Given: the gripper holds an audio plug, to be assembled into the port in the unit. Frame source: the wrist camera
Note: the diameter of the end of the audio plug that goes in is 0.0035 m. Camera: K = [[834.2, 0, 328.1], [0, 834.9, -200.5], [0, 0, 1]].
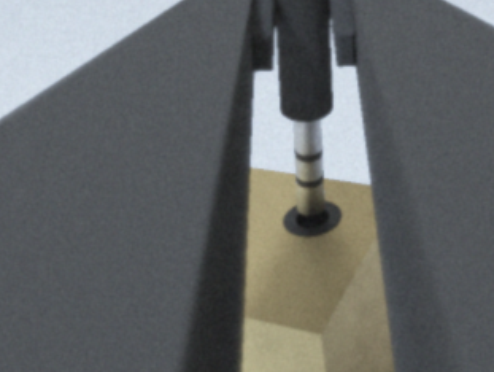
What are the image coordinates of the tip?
(311, 209)

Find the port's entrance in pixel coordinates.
(312, 218)

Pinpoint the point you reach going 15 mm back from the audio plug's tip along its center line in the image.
(306, 99)

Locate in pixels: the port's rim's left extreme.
(295, 220)

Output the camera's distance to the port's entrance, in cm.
11.5 cm

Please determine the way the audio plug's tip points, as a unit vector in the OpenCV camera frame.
[0.03, 0.98, 0.19]

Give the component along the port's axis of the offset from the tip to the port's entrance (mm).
0.3

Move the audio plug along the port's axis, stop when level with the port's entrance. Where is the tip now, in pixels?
(311, 211)

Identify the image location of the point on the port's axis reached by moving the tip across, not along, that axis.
(312, 215)

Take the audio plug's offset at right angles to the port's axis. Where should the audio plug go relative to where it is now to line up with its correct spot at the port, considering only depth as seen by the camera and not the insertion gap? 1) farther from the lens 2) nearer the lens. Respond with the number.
2

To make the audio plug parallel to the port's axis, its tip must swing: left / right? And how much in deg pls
4° right

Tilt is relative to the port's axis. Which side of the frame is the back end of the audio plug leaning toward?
Right

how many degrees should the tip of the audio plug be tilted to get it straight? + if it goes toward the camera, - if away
+5°

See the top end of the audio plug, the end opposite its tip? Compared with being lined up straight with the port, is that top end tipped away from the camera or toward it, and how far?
Toward the camera, 5 degrees.

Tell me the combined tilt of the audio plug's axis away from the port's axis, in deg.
6
